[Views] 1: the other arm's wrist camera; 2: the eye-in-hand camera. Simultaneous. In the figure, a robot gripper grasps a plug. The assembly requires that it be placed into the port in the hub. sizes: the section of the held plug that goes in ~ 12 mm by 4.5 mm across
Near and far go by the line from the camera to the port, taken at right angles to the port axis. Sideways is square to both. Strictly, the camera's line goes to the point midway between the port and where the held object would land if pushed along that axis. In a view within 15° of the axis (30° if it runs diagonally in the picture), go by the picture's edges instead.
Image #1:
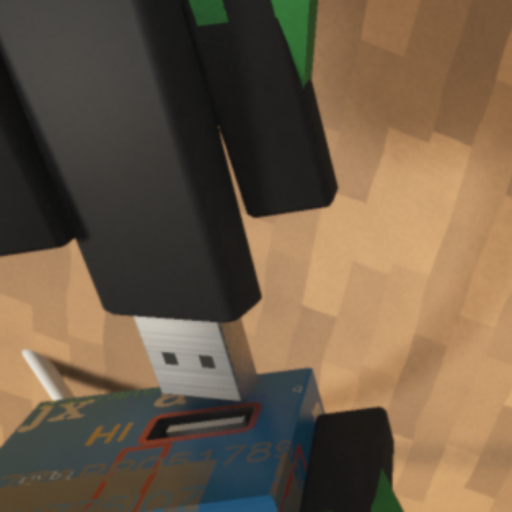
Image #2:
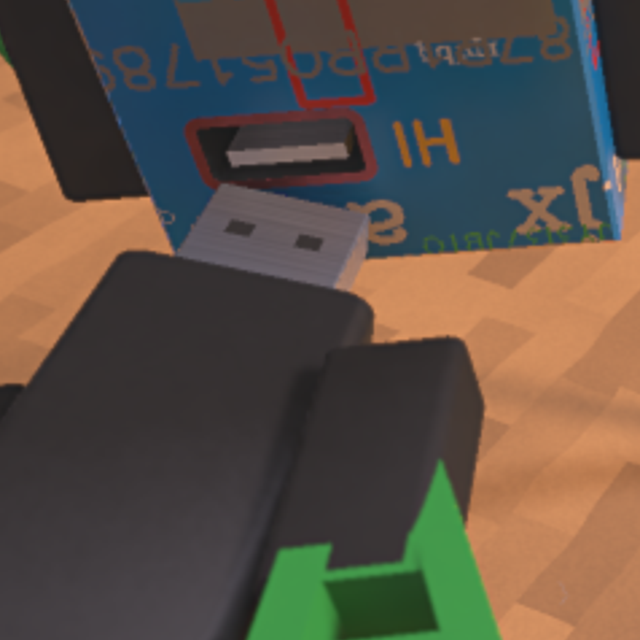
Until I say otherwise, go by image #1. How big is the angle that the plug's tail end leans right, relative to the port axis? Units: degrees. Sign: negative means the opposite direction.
2
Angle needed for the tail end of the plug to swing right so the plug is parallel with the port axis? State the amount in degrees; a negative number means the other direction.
-2
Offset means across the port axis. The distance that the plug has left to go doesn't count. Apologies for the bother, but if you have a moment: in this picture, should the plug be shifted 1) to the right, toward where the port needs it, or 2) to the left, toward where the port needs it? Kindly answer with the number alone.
2
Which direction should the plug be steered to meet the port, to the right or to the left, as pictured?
It should be steered to the left.
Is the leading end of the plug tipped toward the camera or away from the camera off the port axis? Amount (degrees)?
away, 2°
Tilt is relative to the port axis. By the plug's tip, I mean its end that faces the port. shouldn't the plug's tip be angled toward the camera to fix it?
yes
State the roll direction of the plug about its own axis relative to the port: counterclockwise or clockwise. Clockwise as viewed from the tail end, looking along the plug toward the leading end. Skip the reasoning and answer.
clockwise
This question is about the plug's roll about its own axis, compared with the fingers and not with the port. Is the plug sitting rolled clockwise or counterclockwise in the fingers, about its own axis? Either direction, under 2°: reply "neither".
clockwise
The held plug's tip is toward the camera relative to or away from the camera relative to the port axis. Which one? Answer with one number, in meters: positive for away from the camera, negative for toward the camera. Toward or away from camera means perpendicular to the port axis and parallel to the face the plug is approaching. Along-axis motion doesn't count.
0.0051
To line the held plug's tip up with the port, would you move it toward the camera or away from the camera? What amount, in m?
toward, 0.0051 m
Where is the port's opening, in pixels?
[201, 423]
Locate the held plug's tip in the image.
[211, 388]
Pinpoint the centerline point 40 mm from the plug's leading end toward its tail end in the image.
[101, 54]
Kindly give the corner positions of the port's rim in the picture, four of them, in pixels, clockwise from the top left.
[158, 418], [256, 405], [247, 428], [144, 441]
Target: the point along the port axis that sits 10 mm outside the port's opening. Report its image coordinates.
[173, 354]
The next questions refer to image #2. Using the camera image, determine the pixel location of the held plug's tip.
[295, 219]
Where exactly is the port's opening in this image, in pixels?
[282, 150]
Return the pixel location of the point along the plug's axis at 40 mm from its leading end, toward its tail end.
[98, 582]
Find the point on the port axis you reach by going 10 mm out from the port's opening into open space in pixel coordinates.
[249, 218]
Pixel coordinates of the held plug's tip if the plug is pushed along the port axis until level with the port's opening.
[299, 208]
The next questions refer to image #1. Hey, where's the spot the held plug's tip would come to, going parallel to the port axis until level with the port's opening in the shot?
[215, 399]
